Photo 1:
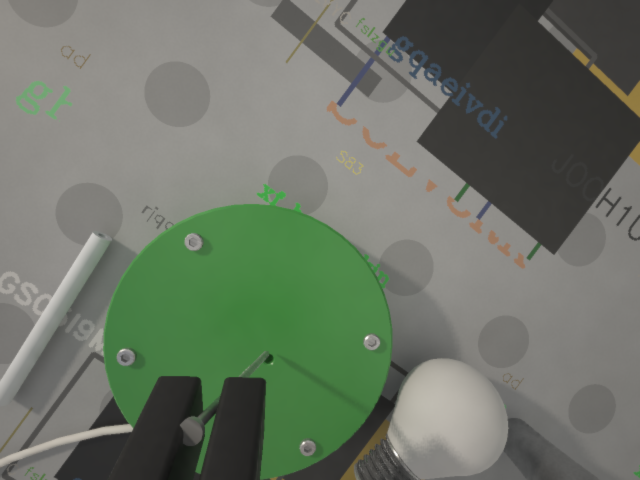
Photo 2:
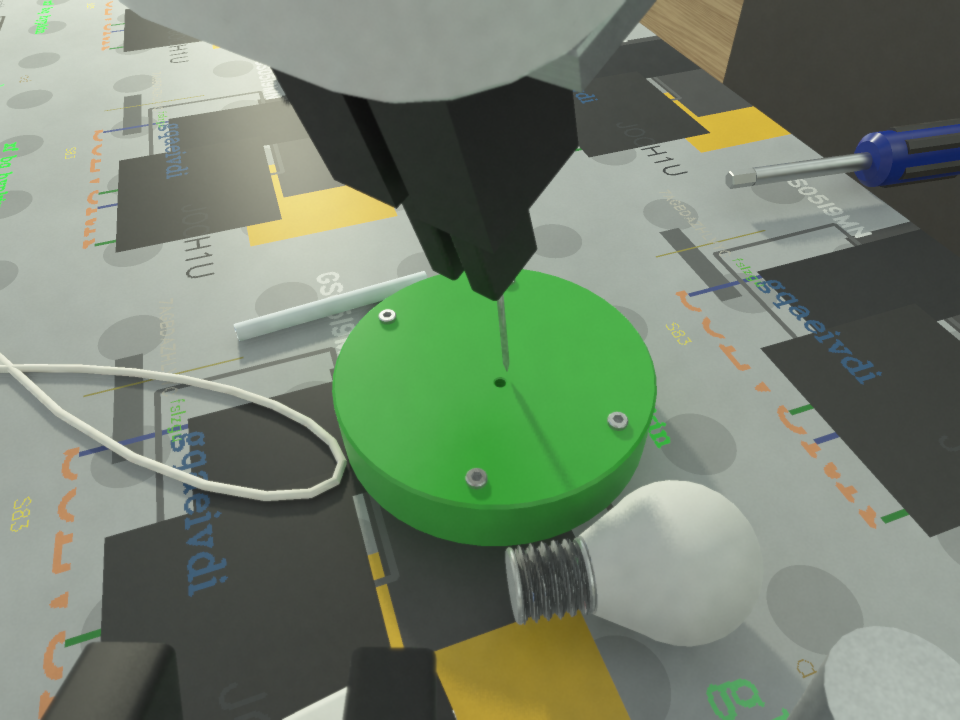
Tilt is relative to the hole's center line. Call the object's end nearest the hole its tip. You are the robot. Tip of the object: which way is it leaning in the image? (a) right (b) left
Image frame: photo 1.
a
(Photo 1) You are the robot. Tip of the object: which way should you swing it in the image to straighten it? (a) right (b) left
b
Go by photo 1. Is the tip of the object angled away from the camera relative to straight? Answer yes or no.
yes
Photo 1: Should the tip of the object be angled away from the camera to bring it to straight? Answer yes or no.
no
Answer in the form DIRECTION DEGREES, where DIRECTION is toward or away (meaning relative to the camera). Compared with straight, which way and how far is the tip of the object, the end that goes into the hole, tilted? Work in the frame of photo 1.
away 6.8
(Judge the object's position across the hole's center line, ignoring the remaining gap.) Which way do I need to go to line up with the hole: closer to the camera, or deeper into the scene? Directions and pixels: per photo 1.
Deeper into the scene.
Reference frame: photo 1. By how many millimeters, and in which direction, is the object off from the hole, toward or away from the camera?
3 mm toward the camera
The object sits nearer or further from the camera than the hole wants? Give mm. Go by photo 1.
Nearer, 3 mm.
